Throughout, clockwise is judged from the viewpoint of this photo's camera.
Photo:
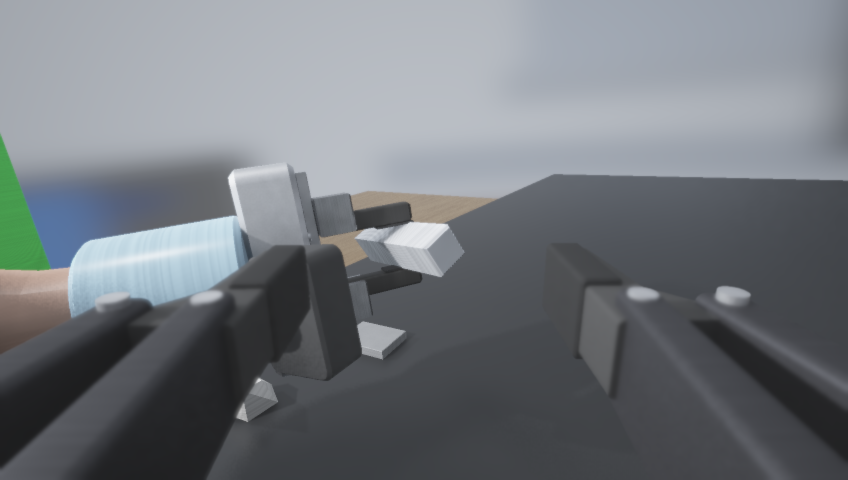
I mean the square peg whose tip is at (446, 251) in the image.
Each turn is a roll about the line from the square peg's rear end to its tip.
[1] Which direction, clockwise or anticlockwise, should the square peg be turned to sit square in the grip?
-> clockwise

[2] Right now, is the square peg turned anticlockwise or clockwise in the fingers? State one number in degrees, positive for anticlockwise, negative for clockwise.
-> 26
